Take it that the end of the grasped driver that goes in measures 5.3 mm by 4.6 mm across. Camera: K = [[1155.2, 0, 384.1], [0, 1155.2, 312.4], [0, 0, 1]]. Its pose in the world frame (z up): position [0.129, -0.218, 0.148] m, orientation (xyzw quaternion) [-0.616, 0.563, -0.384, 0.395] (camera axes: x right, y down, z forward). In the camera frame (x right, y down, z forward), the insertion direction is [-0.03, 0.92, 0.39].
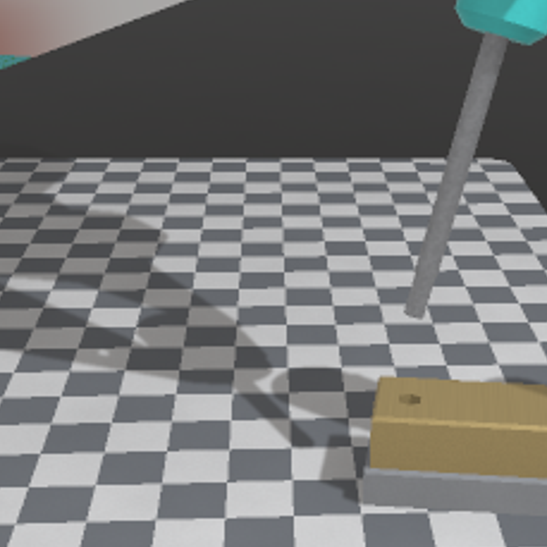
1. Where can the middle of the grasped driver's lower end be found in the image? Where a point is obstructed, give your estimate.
[413, 315]
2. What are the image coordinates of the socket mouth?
[409, 399]
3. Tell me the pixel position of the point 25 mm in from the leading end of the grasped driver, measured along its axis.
[444, 211]
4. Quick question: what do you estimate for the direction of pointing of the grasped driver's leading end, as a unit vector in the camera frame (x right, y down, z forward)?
[-0.27, 0.94, 0.21]
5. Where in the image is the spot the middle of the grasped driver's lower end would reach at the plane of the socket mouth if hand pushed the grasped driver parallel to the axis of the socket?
[409, 401]
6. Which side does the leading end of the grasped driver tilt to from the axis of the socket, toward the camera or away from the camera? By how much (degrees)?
11 deg toward
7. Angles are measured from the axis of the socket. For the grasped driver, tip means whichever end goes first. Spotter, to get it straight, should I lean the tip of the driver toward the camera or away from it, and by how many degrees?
Away from the camera, 11°
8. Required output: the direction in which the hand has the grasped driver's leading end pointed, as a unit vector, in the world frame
[-0.19, 0.24, -0.95]
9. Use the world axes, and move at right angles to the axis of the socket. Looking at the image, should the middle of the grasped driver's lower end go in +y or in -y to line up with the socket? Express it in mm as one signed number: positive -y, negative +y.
-0.1
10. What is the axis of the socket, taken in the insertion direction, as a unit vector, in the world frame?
[0.00, 0.00, -1.00]
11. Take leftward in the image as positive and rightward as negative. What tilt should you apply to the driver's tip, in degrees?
-14°
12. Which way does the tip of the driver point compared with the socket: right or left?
Left
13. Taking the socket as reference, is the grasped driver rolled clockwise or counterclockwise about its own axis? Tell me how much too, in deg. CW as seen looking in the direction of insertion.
Hard to tell from this view: probably between 26 deg clockwise and 22 deg counterclockwise. A closer look or another angle would help.
